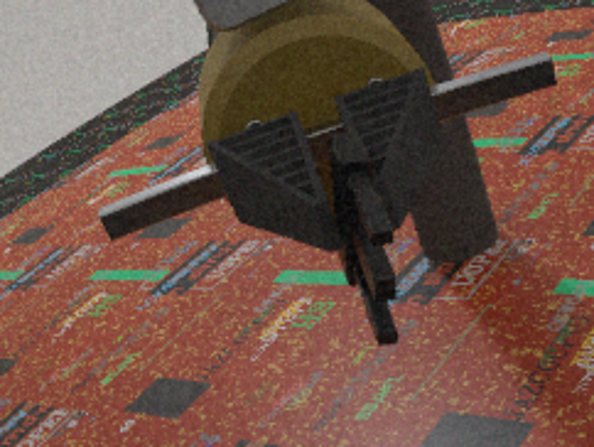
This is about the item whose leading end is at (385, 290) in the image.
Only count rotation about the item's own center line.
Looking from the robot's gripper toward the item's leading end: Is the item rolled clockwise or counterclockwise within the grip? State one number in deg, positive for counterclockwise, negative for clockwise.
14
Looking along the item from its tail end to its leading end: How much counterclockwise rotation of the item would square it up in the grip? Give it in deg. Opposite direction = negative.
-14
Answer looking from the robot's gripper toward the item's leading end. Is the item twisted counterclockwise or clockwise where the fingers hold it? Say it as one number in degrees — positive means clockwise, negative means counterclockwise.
-14
